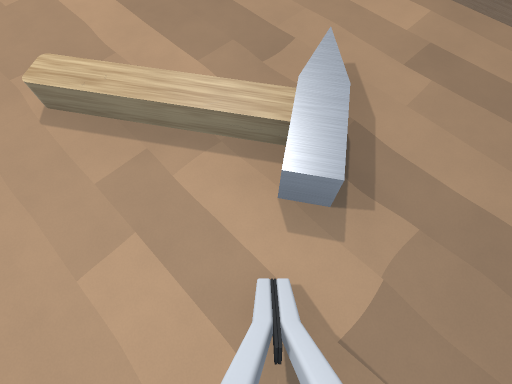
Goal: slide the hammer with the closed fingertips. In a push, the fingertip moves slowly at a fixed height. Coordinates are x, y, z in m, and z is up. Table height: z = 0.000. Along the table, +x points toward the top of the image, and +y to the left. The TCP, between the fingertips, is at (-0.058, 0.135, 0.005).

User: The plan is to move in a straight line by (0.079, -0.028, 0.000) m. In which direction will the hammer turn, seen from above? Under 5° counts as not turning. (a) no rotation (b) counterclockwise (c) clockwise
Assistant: b

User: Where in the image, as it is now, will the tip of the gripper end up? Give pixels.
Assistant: (317, 148)
